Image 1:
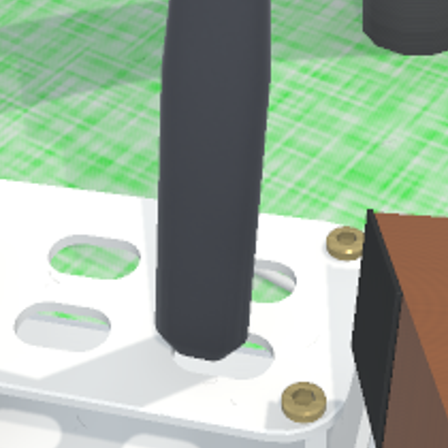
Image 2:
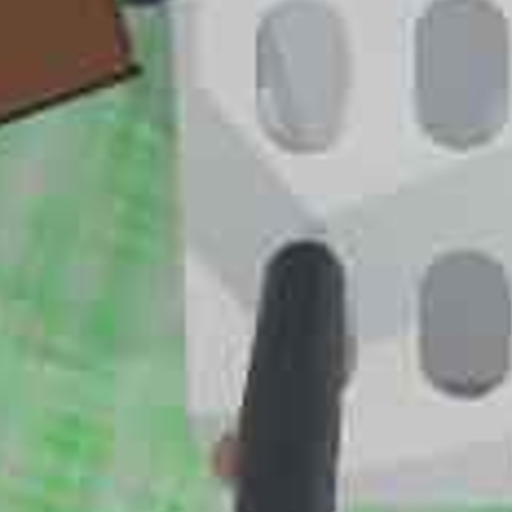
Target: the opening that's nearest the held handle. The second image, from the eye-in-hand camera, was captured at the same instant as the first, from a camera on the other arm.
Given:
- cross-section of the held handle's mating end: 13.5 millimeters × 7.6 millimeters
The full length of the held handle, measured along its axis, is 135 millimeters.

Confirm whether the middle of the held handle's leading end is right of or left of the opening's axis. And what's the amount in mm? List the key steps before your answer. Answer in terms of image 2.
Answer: Leading end at (307, 296), opening at (310, 326)
Gap along the axis ≈ 0.6 mm
Pushed straight in, it lands at (307, 295)
Its miss has a component of 3.3 px left
Scale that way ≈ 10.11 px/mm
Offset = 3.3 / 10.11 = 0.3 mm
=> 0.3 mm left

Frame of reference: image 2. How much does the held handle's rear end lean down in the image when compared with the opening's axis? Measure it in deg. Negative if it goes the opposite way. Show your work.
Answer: Leading end at (307, 296)
50 mm back along its center line: (285, 473)
If it were straight, that would be at (250, 417)
The difference has a component of 54.8 px down in the image
At about 12.04 px/mm, that's 54.8 / 12.04 = 4.6 mm
Its rear end leans asin(4.6 / 50) = 5° that way, so its leading end points up in the image
=> 5

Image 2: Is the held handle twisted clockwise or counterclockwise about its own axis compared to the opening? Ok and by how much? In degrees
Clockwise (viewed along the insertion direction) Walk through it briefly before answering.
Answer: Across its leading end, its midline runs from (284, 297) to (330, 294)
Matched to the opening, that would run from (284, 296) to (330, 295)
So it's rolled about 2° counterclockwise
=> 2° counterclockwise

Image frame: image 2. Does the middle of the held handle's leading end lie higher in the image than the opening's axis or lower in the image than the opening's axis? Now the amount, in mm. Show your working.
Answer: Leading end at (307, 296), opening at (310, 326)
Gap along the axis ≈ 0.6 mm
Pushed straight in, it lands at (307, 295)
Its miss has a component of 31.8 px up in the image
Scale that way ≈ 9.97 px/mm
Offset = 31.8 / 9.97 = 3.2 mm
=> 3.2 mm higher

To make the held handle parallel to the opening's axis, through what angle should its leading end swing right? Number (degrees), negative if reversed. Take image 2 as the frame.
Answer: 3
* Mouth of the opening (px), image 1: (222, 352)
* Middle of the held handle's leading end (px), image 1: (200, 347)
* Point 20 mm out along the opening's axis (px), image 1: (214, 252)
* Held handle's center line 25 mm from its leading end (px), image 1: (207, 216)
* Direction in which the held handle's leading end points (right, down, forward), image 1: [0.00, 0.76, 0.64]
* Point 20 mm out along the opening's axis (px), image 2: (291, 371)
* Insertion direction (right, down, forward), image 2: [0.13, -0.29, 0.95]
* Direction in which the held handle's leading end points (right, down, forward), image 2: [0.08, -0.37, 0.92]
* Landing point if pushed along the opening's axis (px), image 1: (200, 349)
